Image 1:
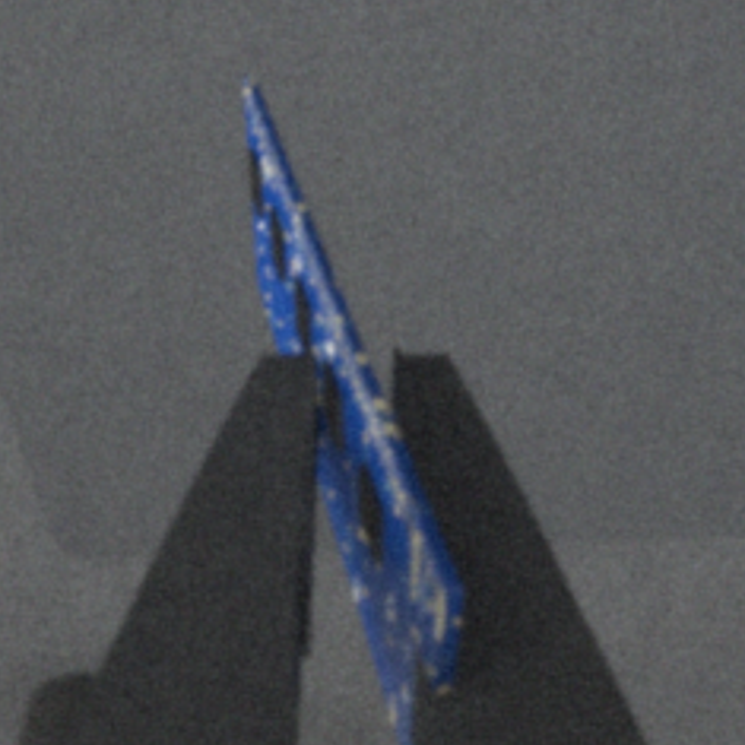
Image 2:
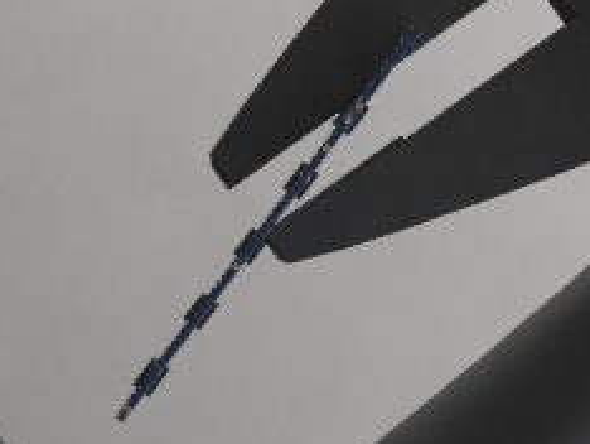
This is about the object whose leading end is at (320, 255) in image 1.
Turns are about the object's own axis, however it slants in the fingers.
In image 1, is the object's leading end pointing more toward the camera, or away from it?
Toward

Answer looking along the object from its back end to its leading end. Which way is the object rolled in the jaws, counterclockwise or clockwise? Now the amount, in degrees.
Clockwise, 17°

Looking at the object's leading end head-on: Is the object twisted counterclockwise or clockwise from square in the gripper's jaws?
Counterclockwise
